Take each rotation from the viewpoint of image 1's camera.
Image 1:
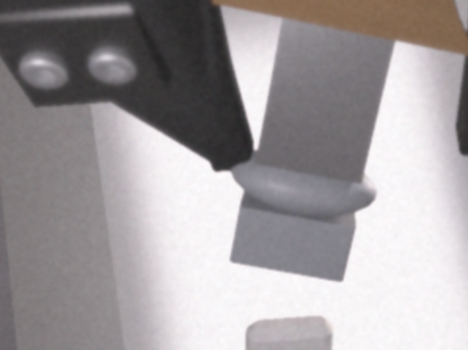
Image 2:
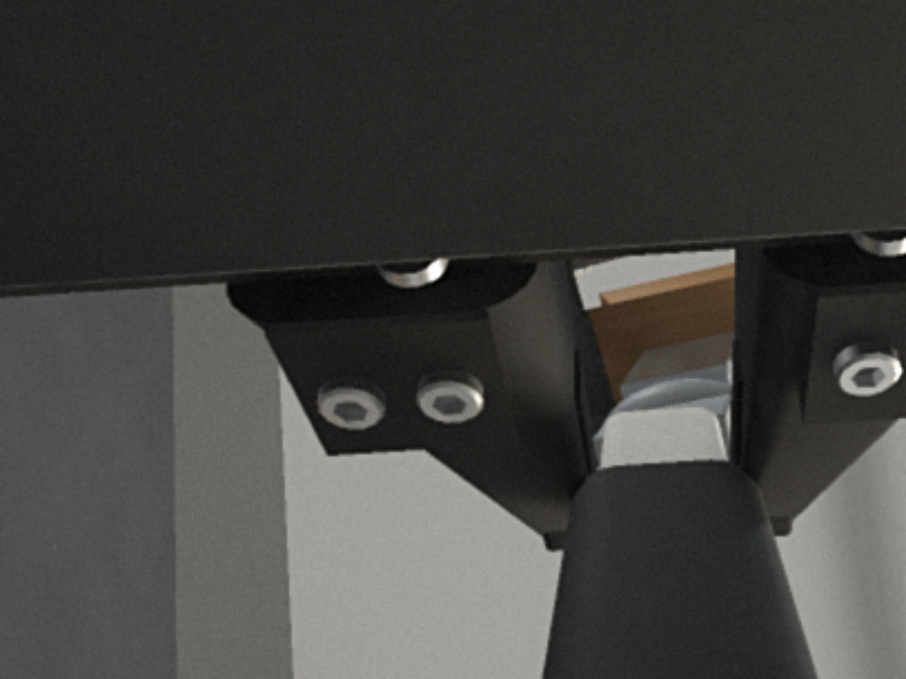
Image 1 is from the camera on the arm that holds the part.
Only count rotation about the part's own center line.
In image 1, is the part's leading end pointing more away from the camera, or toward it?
Away
